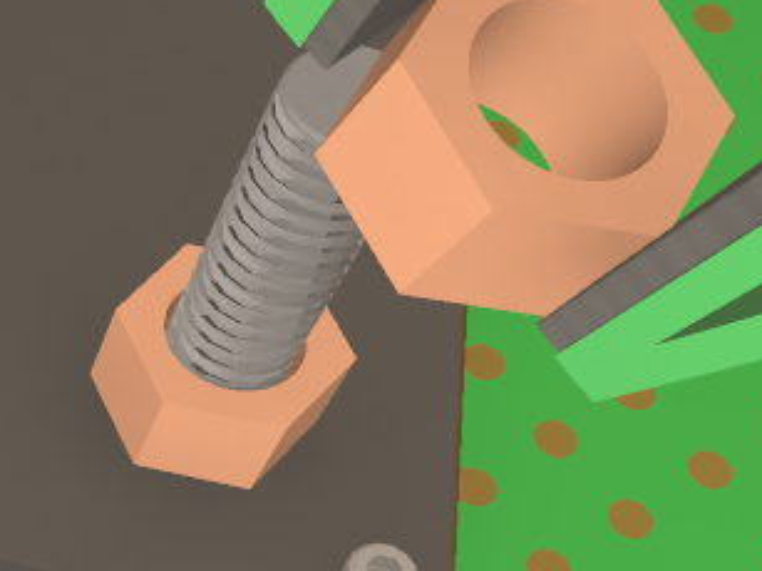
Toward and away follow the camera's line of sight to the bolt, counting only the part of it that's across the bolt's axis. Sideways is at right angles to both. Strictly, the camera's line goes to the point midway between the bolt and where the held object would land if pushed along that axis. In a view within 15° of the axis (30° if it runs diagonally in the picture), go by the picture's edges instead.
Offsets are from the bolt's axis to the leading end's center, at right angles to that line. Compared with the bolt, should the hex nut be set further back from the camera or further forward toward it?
Further back
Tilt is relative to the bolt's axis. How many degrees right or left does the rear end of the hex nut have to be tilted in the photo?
11° left.
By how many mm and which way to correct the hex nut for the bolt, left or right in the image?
8.0 mm left
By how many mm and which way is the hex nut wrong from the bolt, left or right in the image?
8.0 mm right
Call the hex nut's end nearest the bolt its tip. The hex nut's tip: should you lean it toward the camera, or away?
toward
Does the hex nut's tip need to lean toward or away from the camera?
It needs to lean toward the camera.
